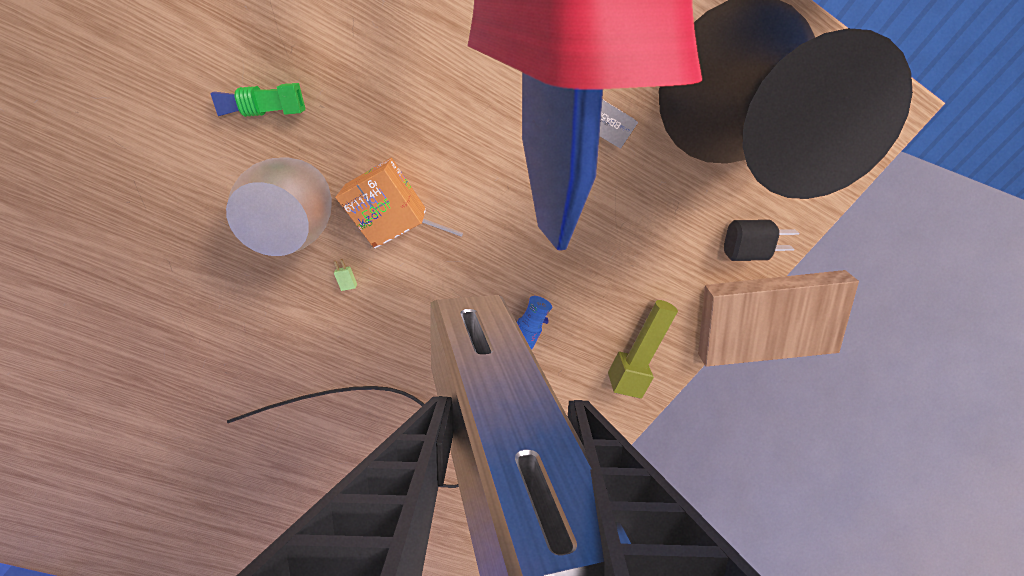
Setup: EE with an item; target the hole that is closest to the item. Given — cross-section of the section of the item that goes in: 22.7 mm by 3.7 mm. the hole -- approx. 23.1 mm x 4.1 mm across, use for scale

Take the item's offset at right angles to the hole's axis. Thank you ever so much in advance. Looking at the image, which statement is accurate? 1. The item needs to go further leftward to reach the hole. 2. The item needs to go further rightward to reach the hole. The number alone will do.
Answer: 2
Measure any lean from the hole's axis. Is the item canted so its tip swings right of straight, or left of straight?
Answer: Right
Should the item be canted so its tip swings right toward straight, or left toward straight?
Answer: Left
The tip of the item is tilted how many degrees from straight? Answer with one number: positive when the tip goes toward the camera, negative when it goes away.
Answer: -3°
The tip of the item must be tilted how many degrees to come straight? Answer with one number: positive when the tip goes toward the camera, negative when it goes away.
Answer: +3°
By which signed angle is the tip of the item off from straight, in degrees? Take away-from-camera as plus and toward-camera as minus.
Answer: +3°
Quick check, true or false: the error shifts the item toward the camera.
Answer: False
